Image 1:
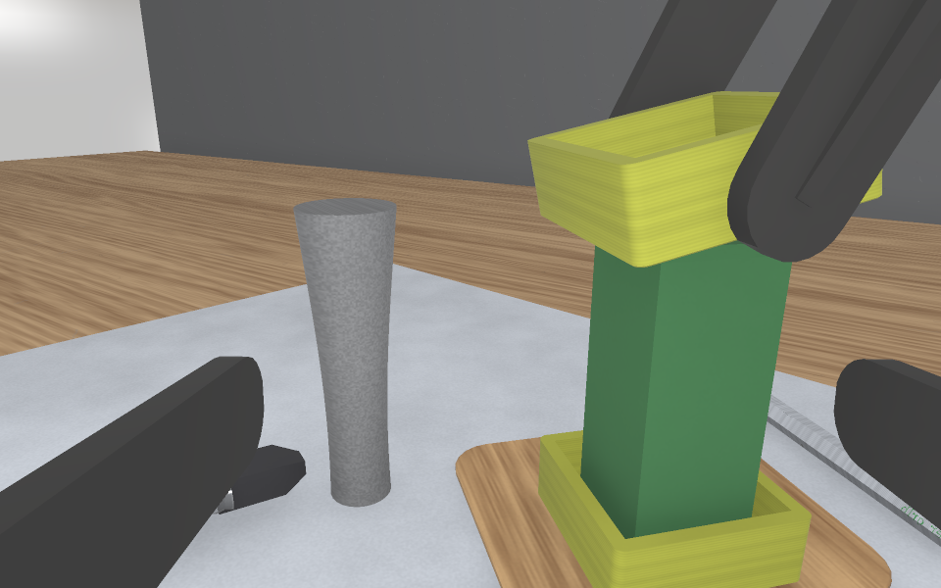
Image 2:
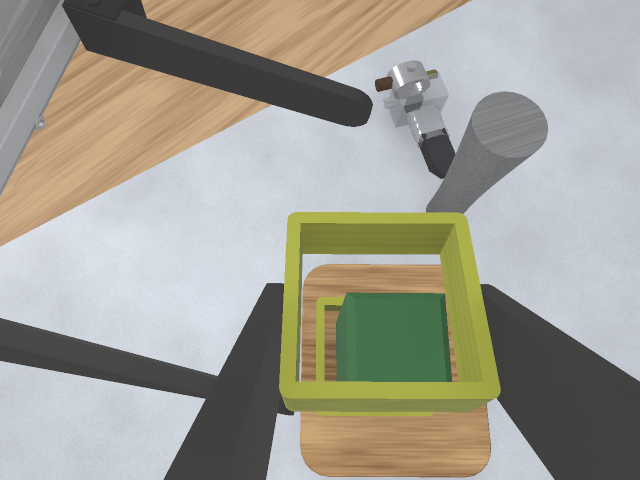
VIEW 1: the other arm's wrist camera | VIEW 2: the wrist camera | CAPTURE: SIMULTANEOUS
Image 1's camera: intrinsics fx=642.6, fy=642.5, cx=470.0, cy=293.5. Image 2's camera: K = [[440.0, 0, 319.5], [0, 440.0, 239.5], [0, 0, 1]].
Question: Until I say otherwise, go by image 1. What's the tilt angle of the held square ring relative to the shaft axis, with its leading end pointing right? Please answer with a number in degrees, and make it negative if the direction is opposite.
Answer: 10
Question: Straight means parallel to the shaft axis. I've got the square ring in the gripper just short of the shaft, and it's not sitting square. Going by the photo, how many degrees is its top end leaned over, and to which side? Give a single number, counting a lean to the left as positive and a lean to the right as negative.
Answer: 10°
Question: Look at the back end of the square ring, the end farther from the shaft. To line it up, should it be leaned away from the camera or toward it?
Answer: Away
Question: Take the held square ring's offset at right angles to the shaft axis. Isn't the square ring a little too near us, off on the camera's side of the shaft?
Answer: Yes
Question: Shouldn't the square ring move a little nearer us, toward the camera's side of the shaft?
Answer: No
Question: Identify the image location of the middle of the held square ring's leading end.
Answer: (688, 206)
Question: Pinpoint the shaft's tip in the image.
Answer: (688, 232)
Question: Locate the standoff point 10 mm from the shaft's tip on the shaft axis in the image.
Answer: (694, 178)
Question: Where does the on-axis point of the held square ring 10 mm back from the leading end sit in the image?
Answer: (683, 149)
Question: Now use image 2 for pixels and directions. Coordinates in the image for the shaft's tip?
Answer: (399, 342)
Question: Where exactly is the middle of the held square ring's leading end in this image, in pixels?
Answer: (375, 319)
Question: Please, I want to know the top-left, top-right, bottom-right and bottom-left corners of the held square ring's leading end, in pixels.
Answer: (291, 243), (449, 244), (477, 412), (284, 411)
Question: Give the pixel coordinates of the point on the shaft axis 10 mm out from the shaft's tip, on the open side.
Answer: (407, 339)
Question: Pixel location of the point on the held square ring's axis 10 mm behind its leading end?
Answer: (380, 303)
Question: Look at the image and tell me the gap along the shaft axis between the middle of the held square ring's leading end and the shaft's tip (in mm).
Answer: 6.1
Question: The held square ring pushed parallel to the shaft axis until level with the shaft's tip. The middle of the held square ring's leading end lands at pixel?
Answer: (372, 322)
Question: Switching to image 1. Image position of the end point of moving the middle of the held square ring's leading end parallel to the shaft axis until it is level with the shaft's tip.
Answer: (684, 241)
